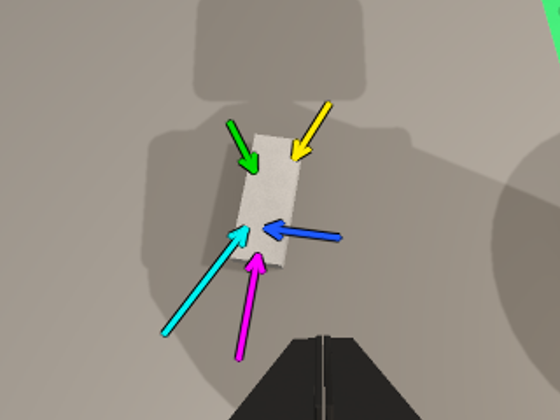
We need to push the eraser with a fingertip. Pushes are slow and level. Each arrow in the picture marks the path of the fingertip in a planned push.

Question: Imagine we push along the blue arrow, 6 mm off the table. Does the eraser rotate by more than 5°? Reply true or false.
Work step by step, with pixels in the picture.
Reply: The push goes from (338, 237) to (266, 228).
In the picture, it goes mostly left.
The center of mass is at (268, 199).
The push's line passes below the center of mass.
Pushing left, below the center of mass, turns it clockwise.
Answer: true
